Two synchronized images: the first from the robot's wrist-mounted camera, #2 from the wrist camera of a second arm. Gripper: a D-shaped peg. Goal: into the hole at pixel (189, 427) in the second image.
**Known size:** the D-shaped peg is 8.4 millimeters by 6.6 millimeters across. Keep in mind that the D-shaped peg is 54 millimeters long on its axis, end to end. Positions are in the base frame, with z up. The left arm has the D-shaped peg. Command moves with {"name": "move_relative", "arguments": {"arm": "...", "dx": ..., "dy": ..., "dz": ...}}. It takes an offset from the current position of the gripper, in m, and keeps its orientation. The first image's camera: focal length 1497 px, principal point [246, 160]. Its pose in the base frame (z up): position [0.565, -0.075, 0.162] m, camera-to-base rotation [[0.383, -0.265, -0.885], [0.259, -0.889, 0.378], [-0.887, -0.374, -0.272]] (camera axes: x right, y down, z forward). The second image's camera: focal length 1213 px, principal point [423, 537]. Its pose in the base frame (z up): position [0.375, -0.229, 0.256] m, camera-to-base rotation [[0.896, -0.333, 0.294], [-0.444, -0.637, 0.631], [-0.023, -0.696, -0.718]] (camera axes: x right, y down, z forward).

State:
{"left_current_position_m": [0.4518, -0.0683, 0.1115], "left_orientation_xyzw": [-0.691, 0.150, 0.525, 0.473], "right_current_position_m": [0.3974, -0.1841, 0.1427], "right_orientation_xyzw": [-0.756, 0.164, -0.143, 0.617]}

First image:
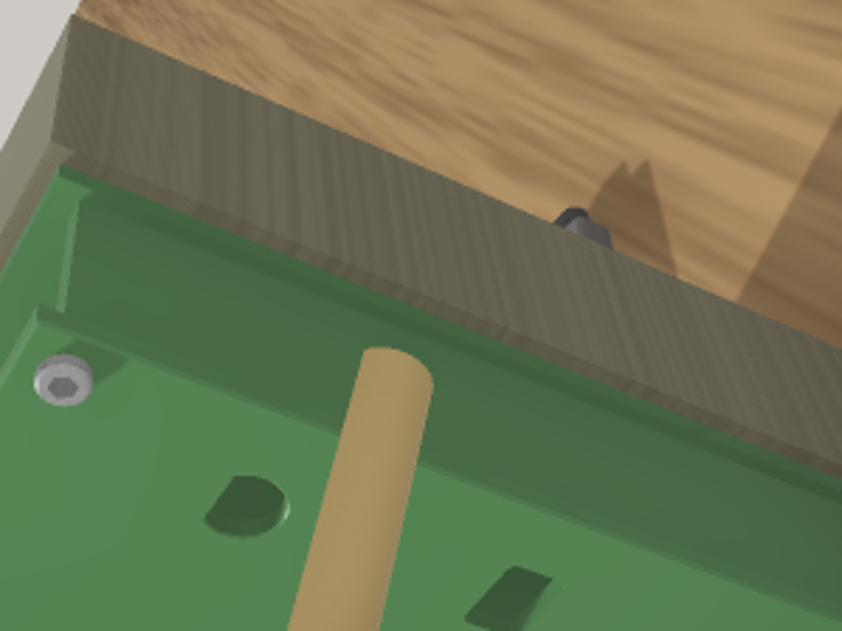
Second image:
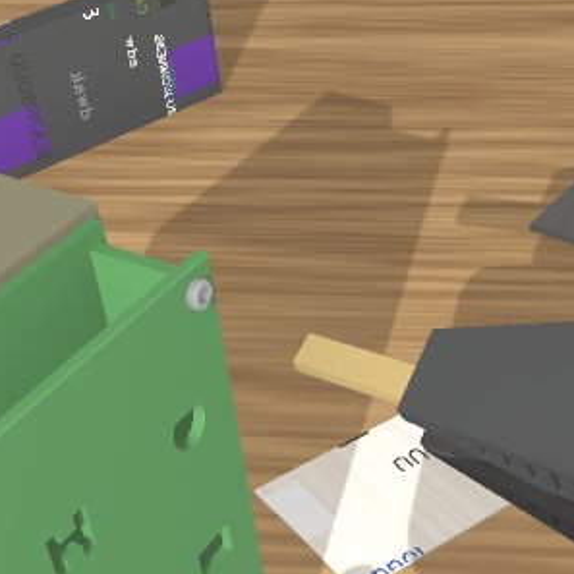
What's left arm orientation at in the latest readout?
[-0.691, 0.150, 0.525, 0.473]

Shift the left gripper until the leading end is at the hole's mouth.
{"name": "move_relative", "arguments": {"arm": "left", "dx": -0.0292, "dy": -0.0107, "dz": -0.0002}}
